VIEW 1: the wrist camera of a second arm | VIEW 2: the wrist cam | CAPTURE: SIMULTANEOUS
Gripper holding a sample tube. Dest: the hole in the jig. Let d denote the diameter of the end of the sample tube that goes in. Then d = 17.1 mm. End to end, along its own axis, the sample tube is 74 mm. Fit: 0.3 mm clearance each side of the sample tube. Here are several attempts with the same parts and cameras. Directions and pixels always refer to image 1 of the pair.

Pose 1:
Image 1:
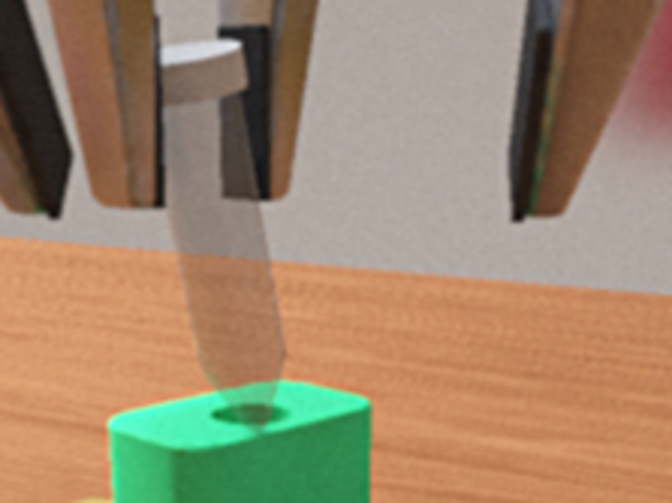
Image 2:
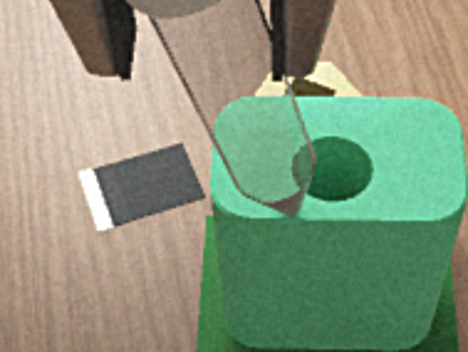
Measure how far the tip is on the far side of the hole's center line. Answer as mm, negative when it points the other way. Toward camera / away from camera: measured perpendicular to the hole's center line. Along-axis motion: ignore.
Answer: -14

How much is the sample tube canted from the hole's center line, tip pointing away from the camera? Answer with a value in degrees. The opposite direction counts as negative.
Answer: 11

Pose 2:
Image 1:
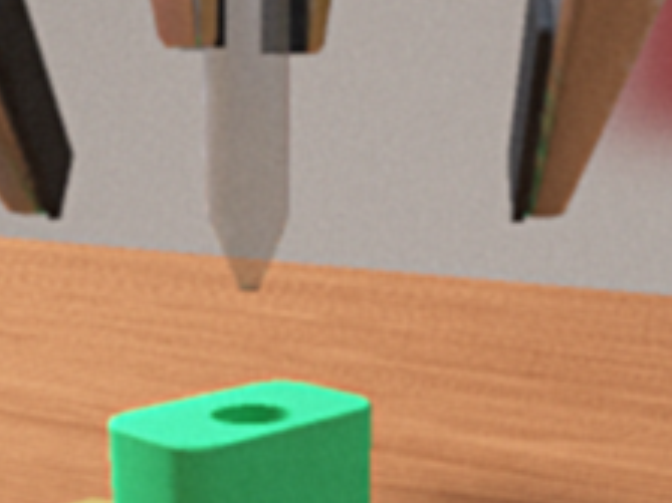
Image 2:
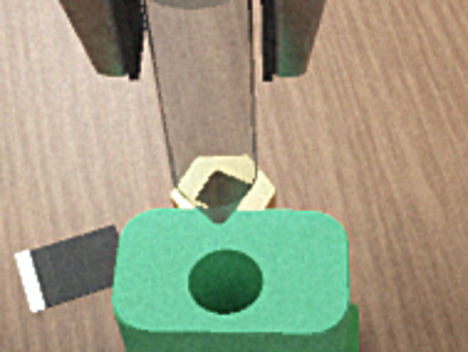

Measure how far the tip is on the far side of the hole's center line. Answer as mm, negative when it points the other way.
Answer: 0

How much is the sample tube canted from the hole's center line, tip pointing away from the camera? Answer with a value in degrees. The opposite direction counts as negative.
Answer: 0

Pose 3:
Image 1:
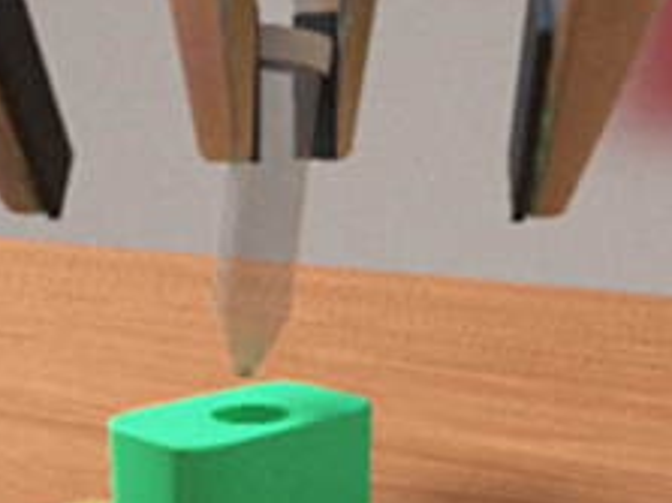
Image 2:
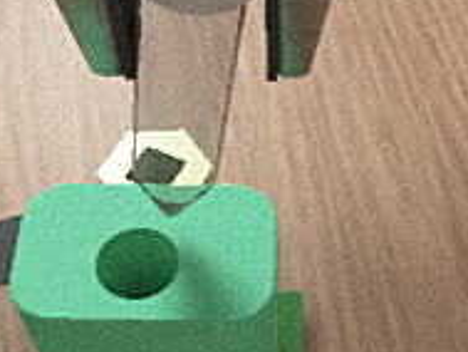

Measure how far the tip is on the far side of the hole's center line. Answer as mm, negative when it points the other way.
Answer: 12

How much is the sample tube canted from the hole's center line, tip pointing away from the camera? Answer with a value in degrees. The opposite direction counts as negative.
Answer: -5
